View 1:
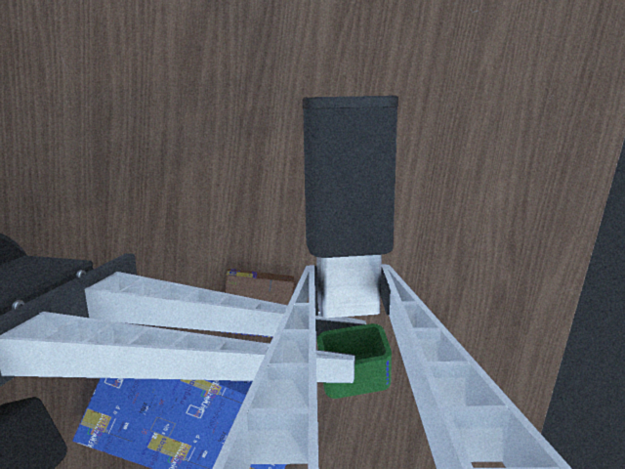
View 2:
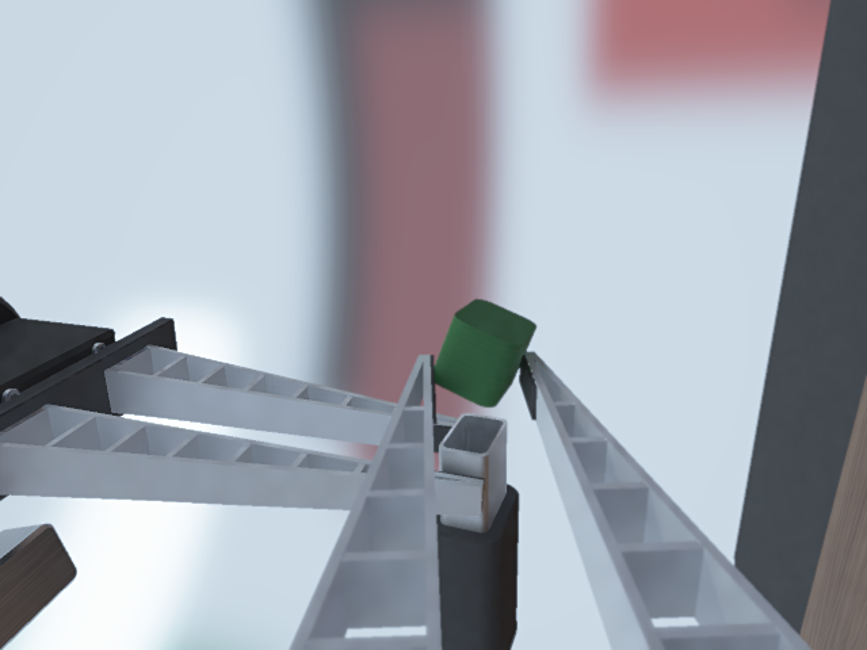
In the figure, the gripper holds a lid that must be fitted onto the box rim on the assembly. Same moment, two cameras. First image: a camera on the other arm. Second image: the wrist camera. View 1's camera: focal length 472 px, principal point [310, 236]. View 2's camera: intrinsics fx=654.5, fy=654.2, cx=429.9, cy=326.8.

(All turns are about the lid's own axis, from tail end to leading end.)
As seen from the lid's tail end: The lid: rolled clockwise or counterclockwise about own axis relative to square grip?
clockwise

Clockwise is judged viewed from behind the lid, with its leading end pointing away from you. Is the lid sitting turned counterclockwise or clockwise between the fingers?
clockwise

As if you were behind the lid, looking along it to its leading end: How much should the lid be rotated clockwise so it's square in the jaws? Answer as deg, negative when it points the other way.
-22
